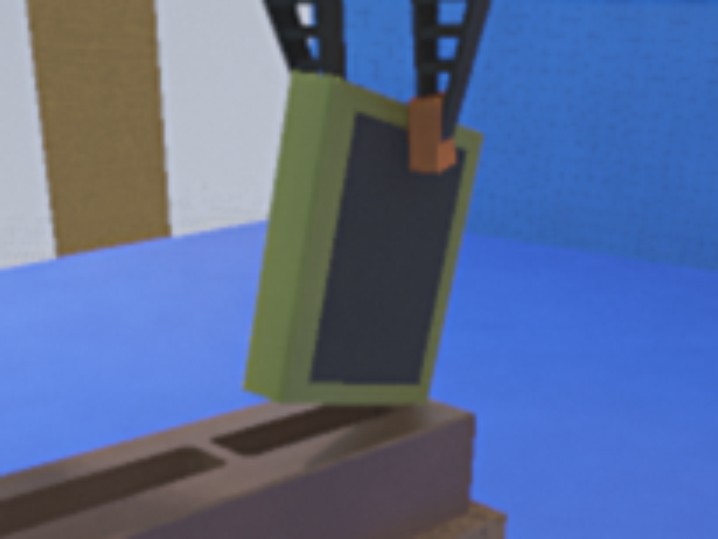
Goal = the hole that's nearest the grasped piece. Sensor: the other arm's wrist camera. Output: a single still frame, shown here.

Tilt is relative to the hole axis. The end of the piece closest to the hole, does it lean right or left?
It leans left.
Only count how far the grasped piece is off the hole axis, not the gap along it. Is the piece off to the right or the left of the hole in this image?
The right
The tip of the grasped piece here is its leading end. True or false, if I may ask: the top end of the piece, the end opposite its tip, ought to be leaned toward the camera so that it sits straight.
True
